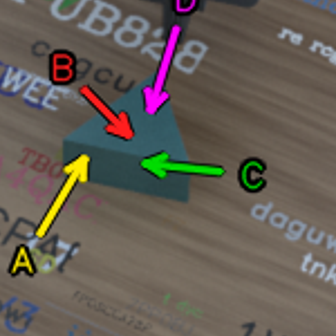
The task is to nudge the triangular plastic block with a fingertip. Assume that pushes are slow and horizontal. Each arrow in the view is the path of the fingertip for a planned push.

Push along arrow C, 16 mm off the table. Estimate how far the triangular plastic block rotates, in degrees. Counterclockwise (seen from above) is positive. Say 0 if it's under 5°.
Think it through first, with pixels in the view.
The push goes from (220, 171) to (145, 163).
In the view, it goes mostly left.
The center of mass is at (137, 143).
The push's line passes below the center of mass.
Pushing left, below the center of mass, turns it clockwise.
Answer: -34
